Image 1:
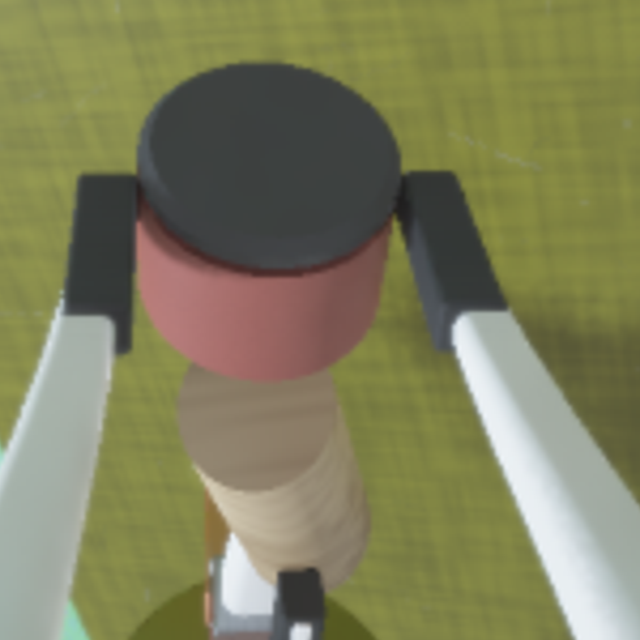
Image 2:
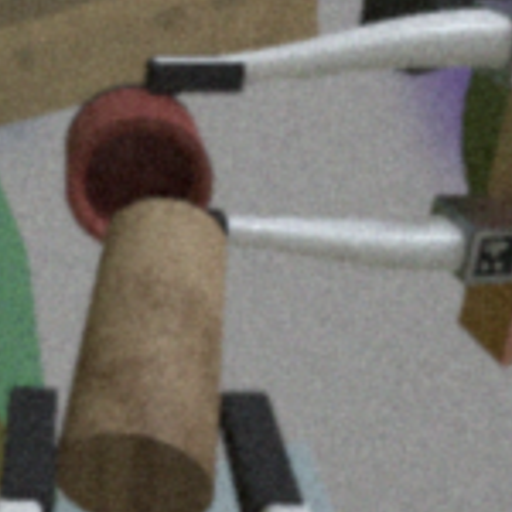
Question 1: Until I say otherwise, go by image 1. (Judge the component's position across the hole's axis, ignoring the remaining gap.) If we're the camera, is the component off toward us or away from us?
toward us
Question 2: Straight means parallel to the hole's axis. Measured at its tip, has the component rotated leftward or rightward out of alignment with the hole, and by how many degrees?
Leftward, 12°
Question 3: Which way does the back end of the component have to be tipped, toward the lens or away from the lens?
Toward the lens
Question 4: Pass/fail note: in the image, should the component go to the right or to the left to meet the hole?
To the left
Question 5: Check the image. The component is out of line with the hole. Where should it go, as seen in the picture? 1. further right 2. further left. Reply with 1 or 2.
2
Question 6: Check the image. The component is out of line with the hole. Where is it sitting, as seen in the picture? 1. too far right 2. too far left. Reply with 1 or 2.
1
